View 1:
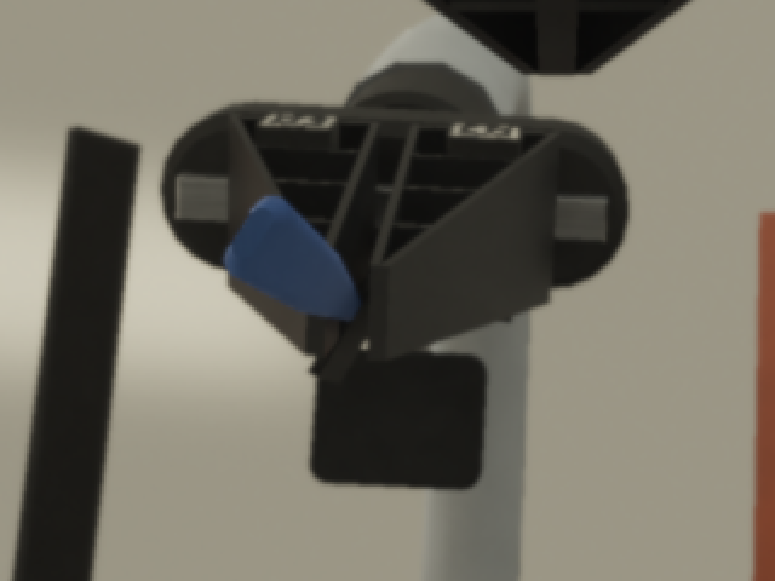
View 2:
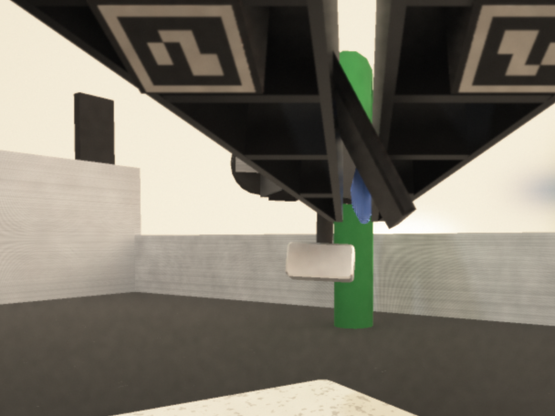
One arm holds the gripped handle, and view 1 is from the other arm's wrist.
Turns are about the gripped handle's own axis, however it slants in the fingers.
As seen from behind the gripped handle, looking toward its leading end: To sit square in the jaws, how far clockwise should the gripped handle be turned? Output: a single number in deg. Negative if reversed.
27.6
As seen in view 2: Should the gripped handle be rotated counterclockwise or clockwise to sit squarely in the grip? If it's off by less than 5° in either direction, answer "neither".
Clockwise
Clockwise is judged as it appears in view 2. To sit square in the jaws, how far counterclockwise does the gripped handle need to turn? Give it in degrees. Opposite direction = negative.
-27.6
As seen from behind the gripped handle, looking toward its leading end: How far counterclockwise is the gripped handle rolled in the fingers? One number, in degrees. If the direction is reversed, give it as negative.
27.6
